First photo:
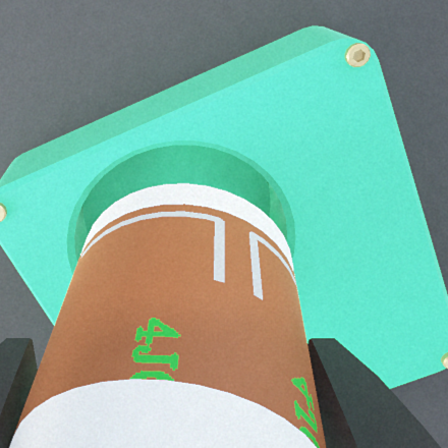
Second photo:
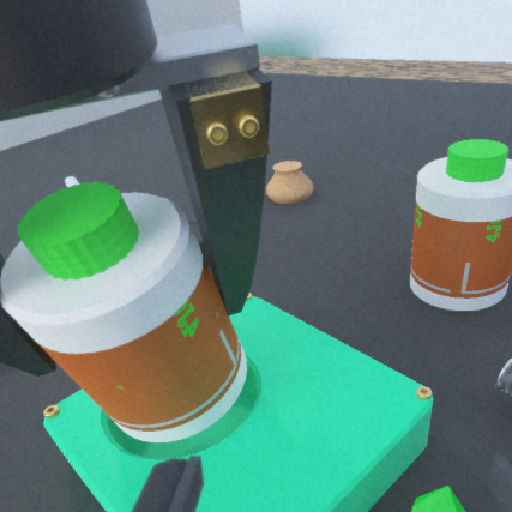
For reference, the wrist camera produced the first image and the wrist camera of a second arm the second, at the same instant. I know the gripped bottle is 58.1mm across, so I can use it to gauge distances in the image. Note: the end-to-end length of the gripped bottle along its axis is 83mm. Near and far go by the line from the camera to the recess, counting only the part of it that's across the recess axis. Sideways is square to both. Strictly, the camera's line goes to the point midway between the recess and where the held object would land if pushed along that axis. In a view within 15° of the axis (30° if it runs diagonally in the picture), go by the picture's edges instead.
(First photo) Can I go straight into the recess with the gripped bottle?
No. Tilt the gripped bottle's rear end 9 deg to the right and 7 deg nearer to the camera, pivoting on its leading end. Then guide it straight in.
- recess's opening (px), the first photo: (181, 247)
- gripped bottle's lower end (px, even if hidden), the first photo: (186, 265)
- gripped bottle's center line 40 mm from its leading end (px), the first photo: (174, 397)
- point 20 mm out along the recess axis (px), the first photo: (187, 289)
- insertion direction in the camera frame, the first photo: [-0.03, -0.35, 0.94]
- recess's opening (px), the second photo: (182, 393)
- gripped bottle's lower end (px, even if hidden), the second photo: (179, 381)
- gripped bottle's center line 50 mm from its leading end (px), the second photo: (124, 296)
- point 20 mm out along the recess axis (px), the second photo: (169, 358)
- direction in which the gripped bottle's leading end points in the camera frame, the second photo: [0.15, 0.62, 0.77]
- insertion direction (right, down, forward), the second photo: [0.08, 0.76, 0.65]
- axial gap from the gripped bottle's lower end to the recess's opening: 0.0080 m
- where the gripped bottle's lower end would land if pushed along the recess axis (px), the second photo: (184, 394)
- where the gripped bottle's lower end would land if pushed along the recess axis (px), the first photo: (184, 250)
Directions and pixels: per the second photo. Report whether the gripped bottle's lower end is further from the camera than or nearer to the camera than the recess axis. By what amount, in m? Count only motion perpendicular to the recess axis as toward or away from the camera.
nearer, 0.0010 m
